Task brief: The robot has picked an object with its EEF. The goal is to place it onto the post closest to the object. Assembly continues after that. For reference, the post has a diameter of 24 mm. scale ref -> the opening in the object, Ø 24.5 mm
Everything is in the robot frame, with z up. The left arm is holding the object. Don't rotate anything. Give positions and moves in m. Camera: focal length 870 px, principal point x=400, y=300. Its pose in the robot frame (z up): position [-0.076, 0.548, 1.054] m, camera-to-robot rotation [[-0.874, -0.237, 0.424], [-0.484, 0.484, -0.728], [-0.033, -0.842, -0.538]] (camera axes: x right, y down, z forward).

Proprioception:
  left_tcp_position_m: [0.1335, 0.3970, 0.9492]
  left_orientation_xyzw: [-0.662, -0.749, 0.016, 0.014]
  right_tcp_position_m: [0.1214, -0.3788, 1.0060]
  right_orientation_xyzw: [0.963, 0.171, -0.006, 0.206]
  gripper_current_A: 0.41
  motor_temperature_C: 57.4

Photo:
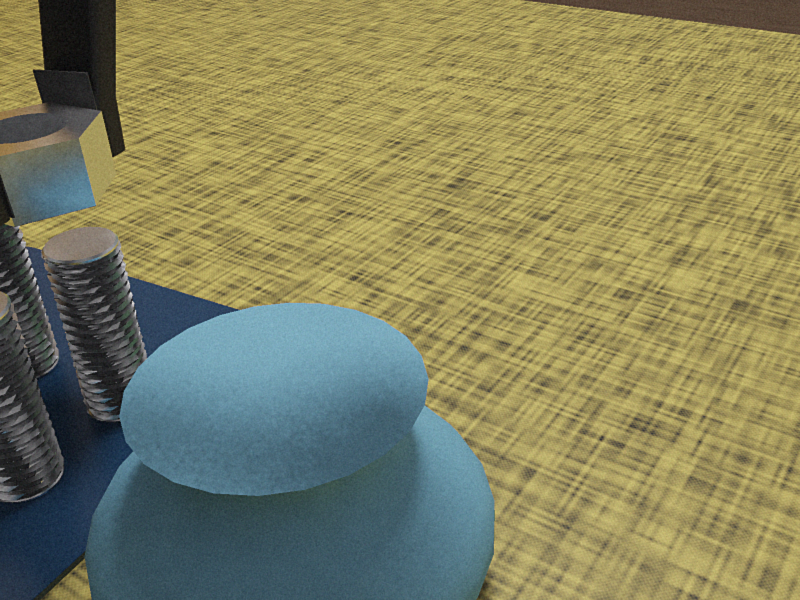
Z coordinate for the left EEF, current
0.9492 m

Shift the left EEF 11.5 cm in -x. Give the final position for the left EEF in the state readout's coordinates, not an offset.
[0.0185, 0.3970, 0.9492]

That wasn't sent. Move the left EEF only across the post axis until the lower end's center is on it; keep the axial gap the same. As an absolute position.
[0.1314, 0.3901, 0.9492]
